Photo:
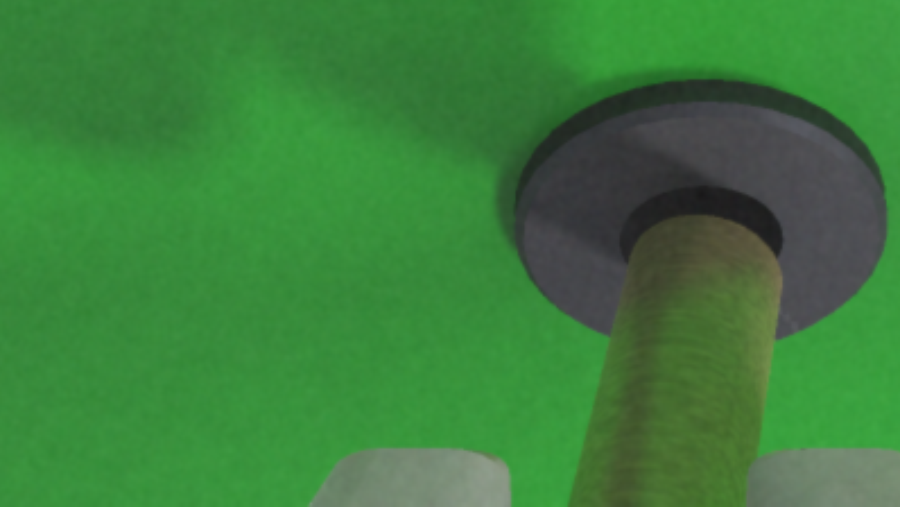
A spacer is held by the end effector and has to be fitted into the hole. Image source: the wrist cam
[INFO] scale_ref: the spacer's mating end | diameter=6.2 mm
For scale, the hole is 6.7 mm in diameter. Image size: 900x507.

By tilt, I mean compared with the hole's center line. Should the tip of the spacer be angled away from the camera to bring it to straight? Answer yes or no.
no
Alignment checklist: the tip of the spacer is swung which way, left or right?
right
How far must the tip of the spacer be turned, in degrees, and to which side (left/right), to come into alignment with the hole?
9 degrees, left
